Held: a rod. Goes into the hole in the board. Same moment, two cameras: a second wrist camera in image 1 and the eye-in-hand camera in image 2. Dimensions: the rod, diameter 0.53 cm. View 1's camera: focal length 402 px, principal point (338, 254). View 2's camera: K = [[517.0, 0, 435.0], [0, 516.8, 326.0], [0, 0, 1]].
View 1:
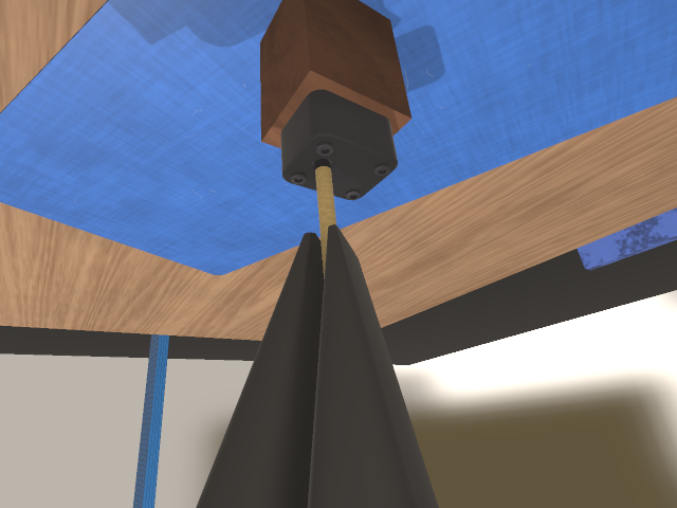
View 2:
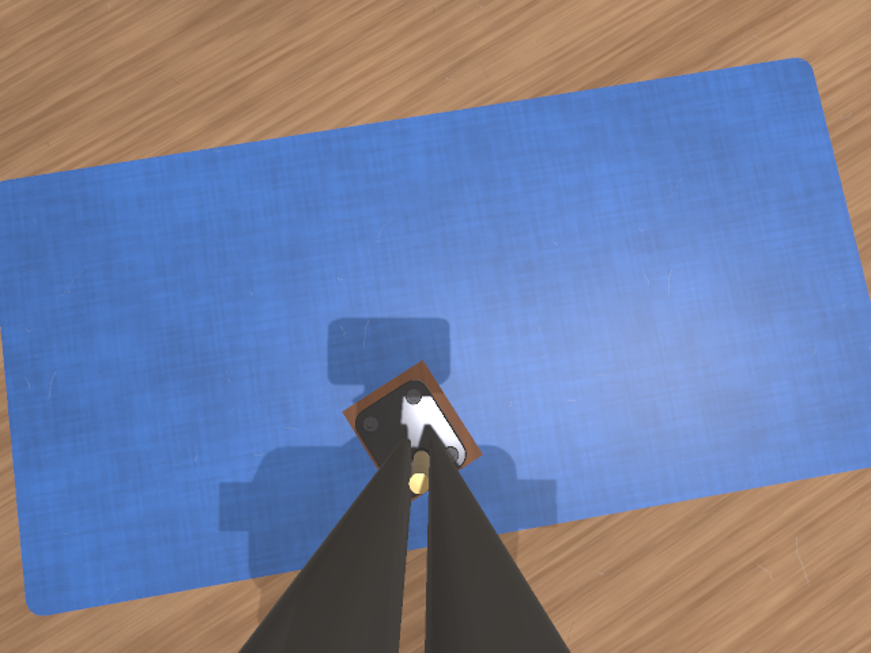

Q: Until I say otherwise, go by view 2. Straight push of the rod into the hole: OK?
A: Yes. It's lined up and straight, so guide it straight in.
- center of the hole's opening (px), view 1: (322, 165)
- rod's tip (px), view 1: (323, 171)
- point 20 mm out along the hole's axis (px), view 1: (326, 217)
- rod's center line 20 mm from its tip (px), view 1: (327, 223)
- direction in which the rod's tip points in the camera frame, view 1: [-0.09, -0.90, 0.42]
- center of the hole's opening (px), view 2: (421, 458)
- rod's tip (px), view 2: (421, 458)
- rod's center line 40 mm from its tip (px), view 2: (419, 483)
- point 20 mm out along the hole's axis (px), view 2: (421, 468)
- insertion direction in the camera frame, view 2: [-0.01, 0.09, 1.00]
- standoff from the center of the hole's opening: 2.3 mm
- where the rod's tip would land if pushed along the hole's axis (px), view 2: (421, 457)
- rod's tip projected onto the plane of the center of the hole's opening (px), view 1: (322, 165)

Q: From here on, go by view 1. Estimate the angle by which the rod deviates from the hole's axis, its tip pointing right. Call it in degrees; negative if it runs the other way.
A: 0
